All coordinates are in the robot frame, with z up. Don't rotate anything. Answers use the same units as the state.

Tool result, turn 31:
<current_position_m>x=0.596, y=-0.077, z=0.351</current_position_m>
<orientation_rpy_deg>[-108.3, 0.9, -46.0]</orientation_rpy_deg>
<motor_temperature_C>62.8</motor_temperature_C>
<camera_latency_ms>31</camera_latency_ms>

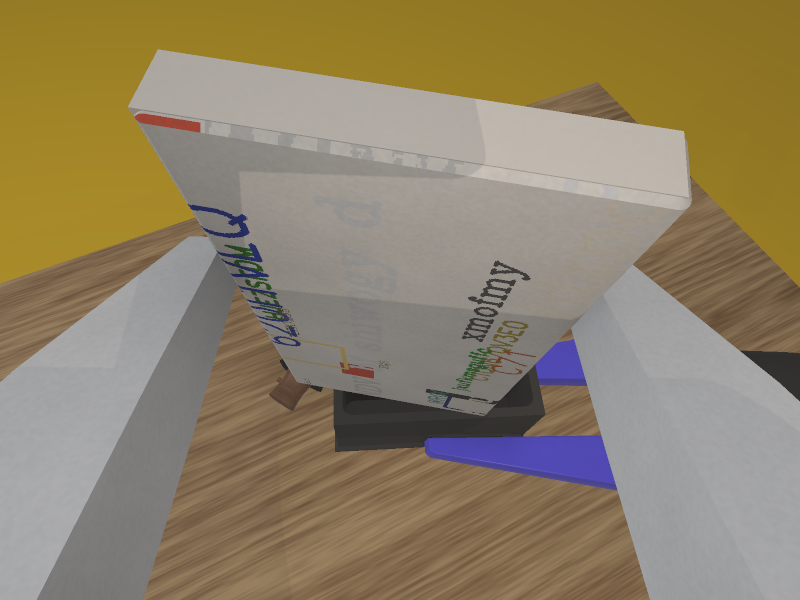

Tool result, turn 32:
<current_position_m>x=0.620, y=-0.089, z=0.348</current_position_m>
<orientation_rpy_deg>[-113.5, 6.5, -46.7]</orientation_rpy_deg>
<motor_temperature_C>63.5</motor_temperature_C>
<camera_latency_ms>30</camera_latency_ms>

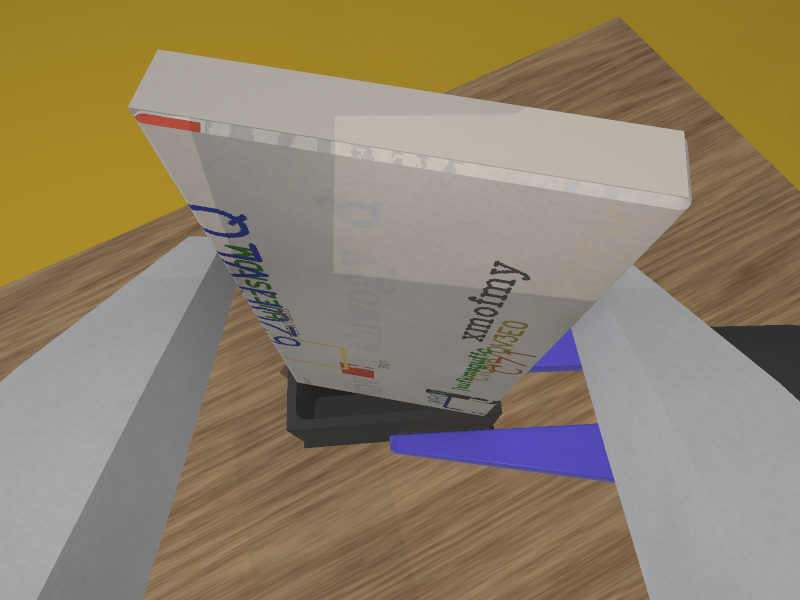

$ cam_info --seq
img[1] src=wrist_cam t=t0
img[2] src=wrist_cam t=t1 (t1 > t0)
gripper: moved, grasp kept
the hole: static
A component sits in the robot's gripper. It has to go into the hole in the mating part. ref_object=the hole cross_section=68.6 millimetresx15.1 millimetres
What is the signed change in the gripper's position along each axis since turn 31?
x=0.024, y=-0.012, z=-0.003
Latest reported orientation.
[-113.5, 6.5, -46.7]
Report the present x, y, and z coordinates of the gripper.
x=0.620, y=-0.089, z=0.348
